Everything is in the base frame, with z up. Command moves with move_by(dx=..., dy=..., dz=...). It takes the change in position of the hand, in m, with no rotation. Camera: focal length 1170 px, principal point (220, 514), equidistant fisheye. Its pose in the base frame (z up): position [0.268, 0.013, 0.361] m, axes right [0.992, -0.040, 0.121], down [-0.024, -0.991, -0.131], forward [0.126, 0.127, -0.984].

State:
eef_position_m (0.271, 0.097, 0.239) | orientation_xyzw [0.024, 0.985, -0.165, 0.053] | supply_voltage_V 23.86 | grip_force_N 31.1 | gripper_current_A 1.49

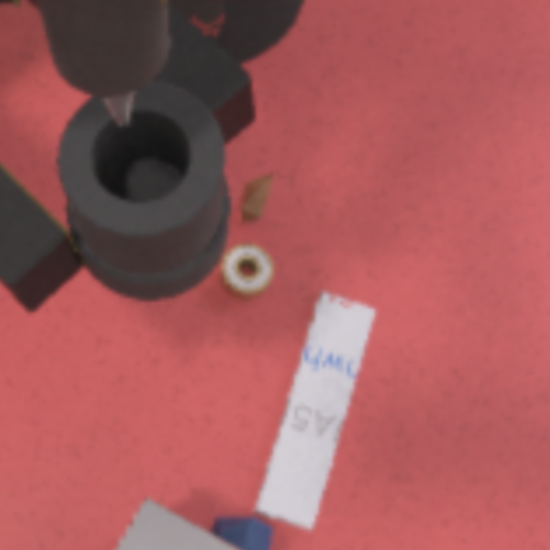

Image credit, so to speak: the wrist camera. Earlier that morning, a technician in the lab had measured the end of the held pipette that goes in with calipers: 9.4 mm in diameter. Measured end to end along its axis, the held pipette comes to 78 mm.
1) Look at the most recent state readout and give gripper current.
1.49 A
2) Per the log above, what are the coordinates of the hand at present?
(0.271, 0.097, 0.239)
